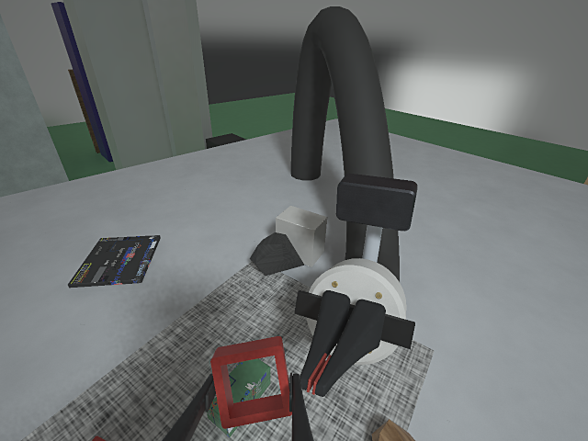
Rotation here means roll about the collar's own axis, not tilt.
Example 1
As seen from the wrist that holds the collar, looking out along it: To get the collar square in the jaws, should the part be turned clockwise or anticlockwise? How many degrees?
10° clockwise

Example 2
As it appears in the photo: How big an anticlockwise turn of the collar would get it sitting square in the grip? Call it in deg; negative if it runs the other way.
-10

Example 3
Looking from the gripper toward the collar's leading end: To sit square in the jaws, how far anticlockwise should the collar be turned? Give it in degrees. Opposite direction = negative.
-10
